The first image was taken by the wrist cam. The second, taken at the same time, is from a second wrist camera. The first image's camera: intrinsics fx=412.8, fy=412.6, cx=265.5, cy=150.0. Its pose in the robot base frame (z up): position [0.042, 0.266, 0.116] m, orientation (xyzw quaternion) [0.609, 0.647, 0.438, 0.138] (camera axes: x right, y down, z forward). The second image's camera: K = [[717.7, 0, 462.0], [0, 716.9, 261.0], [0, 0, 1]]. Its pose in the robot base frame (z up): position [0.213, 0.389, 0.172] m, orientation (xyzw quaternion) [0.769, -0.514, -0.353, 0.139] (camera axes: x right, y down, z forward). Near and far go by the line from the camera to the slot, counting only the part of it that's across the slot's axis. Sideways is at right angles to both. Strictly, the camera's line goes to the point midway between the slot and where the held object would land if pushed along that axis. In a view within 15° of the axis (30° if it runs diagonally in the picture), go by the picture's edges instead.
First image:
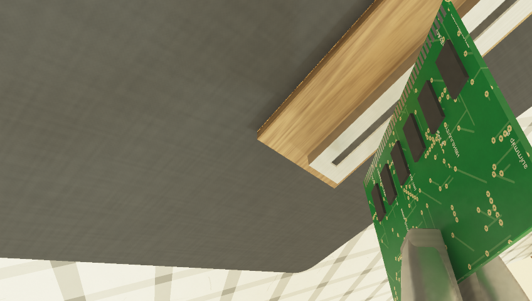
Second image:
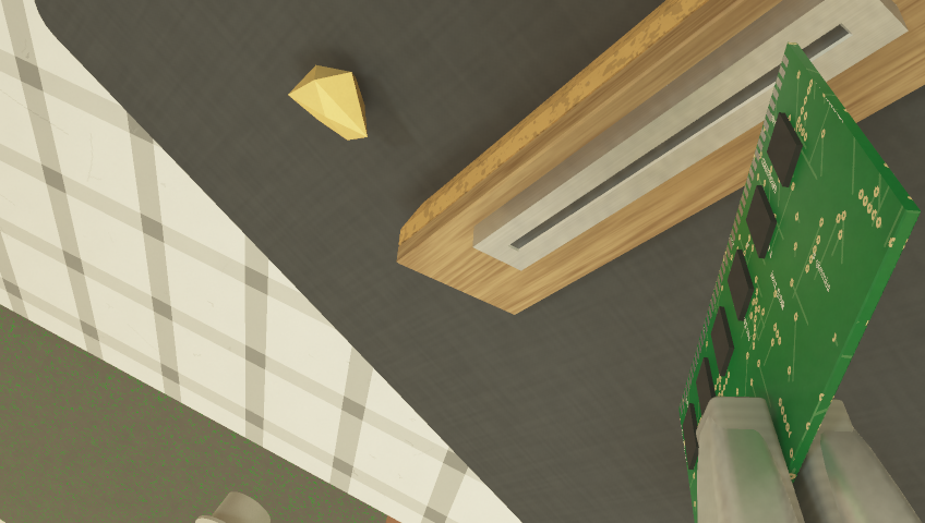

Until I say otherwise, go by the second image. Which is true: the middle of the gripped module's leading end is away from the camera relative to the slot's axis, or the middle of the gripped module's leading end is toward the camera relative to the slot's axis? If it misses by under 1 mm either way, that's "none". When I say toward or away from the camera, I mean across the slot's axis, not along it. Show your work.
The second image: leading end at [727, 256], slot at [647, 160]
The first image: leading end at [394, 114], slot at [415, 89]
Let g be the gap along the axis, d the offset away from the second image's camera, and s the offset to the right in the second image
s ≈ 13.3 mm
In the second image it looks 22.3 mm out along the axis: 0.75 g + 0.66 d - 0.03 s = 22.3
In the first image it looks 3.3 mm out along the axis: 0.54 g - 0.79 d - 0.29 s = 3.3
Solving: g = 23.9 mm, d = 7.3 mm
=> away
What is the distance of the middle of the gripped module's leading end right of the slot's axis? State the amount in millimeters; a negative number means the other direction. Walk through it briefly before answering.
Leading end at [727, 256], slot at [647, 160]
Gap along the axis ≈ 23.9 mm
Pushed straight in, it lands at [711, 170]
Its miss has a component of 61.6 px right
Scale that way ≈ 4.63 px/mm
Offset = 61.6 / 4.63 = 13.3 mm
=> 13.3
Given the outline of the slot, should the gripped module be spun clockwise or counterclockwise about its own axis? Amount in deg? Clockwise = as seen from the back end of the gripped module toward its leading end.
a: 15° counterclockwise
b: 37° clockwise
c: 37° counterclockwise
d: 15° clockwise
b
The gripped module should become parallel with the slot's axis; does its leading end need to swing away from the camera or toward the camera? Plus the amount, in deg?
21° toward
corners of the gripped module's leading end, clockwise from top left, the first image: [439, 6], [445, 5], [367, 178], [363, 179]
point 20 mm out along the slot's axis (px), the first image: [433, 115]
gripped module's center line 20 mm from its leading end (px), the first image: [411, 164]
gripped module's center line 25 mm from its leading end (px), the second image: [749, 334]
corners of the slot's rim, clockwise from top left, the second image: [511, 244], [835, 28], [845, 37], [520, 249]
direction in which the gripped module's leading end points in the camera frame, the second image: [0.14, -0.57, 0.81]
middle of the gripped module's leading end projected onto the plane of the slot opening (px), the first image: [378, 83]
